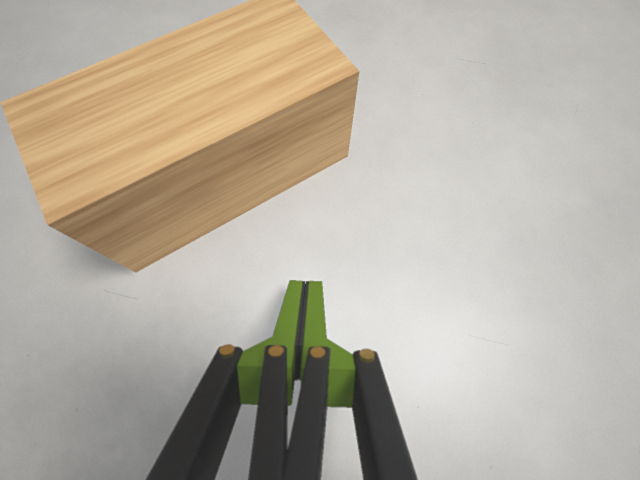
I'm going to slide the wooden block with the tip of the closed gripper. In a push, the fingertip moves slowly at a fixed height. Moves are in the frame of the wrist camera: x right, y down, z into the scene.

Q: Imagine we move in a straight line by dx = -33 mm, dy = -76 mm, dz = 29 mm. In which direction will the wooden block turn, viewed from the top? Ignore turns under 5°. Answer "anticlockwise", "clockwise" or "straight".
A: anticlockwise
